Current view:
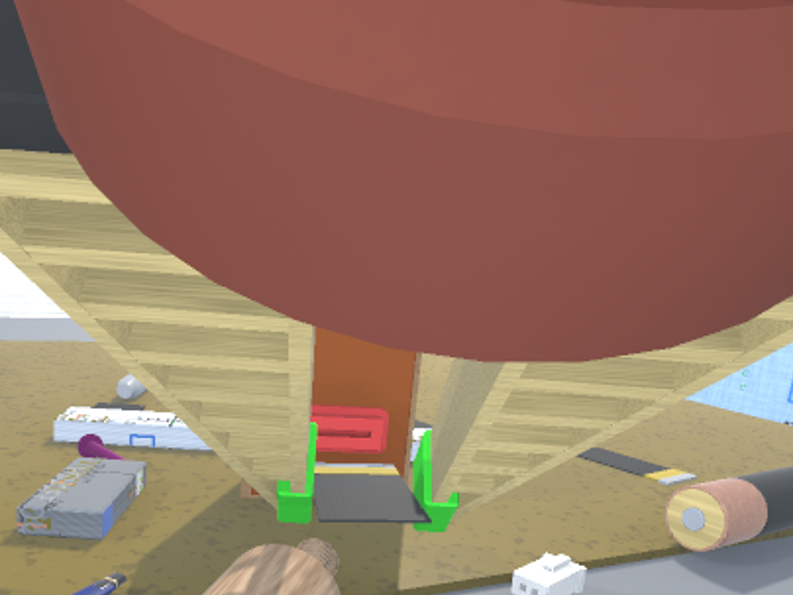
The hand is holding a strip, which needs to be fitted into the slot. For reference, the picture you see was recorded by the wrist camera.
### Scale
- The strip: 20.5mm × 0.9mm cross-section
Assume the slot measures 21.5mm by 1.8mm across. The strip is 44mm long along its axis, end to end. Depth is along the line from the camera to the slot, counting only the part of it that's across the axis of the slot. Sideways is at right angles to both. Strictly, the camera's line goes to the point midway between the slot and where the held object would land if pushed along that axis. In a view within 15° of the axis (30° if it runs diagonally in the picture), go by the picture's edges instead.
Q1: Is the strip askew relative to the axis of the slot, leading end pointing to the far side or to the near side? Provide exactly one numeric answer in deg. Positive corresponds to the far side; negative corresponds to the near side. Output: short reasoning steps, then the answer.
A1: Leading end at (349, 465)
30 mm back along its center line: (365, 500)
If it were straight, that would be at (369, 509)
The difference has a component of 9.4 px to the near side
At about 4.67 px/mm, that's 9.4 / 4.67 = 2.0 mm
Its rear end leans asin(2.0 / 30) = 4° that way, so its leading end points to the far side
Answer: 4
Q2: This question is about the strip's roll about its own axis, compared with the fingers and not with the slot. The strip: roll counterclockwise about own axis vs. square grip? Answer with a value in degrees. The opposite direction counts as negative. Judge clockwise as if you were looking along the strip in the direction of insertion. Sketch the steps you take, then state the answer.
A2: Across its leading end, its midline runs from (307, 464) to (392, 465)
Square in the fingers, that would run from (307, 462) to (392, 467)
So it's rolled about 2° counterclockwise
Answer: 2
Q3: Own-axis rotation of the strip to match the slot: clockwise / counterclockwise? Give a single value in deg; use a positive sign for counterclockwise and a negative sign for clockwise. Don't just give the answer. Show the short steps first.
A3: Across its leading end, its midline runs from (307, 464) to (392, 465)
Matched to the slot, that would run from (307, 463) to (392, 467)
So it's rolled about 2° counterclockwise
Answer: -2
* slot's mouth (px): (332, 433)
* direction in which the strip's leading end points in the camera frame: [-0.08, -0.22, 0.97]
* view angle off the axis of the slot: 16°
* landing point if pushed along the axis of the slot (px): (336, 434)
